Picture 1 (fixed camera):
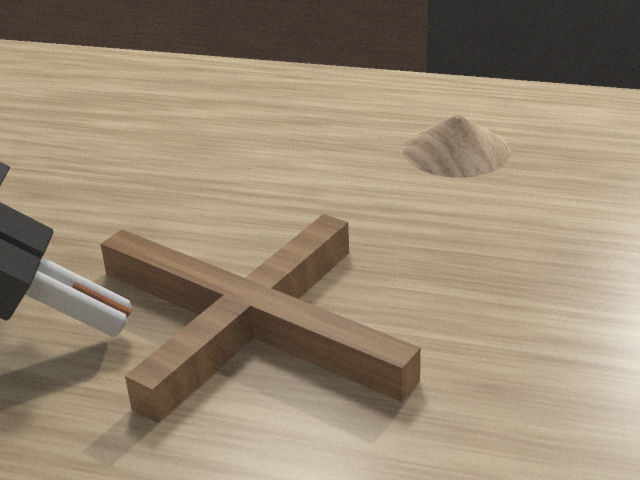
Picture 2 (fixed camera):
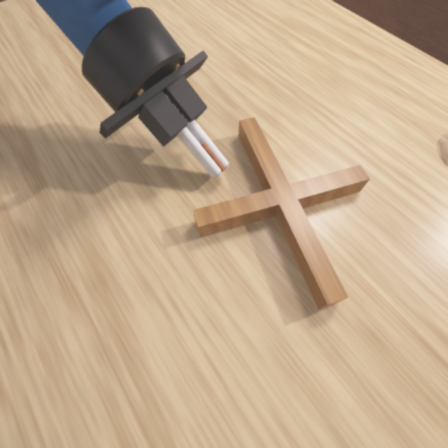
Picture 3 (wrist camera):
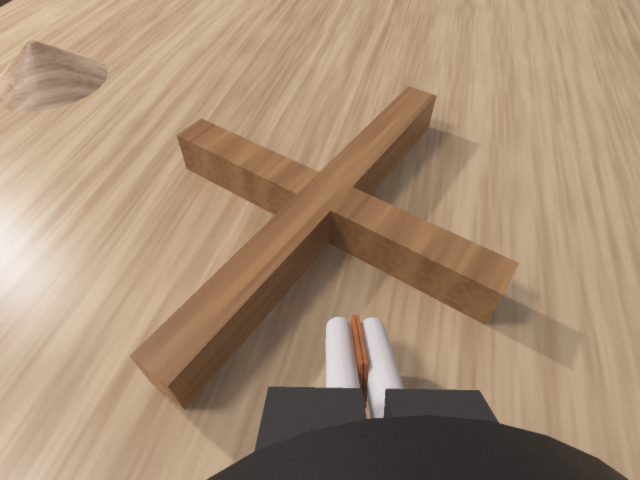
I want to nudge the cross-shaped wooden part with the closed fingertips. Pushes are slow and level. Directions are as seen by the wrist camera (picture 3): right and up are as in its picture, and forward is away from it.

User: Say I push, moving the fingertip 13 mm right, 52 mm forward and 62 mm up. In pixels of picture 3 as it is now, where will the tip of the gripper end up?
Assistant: (374, 156)

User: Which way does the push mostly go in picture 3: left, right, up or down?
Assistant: up

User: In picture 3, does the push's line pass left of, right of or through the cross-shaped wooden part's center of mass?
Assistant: Right of it

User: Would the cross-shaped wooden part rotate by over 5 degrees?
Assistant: Yes.

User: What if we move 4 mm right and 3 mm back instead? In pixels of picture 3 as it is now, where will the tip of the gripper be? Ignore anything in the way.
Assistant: (369, 336)
